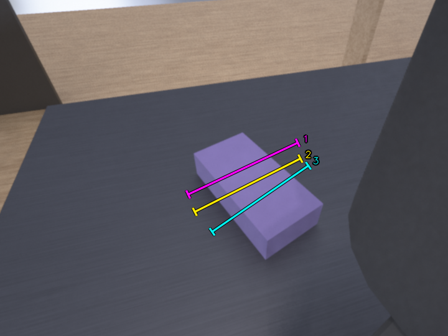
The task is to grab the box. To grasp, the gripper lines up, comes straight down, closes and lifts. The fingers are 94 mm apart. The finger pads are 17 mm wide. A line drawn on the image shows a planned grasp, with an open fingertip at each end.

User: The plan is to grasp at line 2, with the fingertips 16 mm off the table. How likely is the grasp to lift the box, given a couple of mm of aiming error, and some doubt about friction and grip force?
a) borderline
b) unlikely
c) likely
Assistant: c
